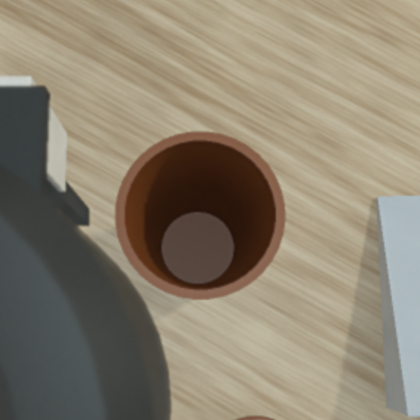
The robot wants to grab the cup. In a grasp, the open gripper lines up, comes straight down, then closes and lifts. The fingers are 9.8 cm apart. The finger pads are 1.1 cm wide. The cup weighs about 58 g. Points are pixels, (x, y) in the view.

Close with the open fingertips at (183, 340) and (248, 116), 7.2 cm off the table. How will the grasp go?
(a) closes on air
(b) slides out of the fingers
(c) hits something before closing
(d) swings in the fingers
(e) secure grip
e
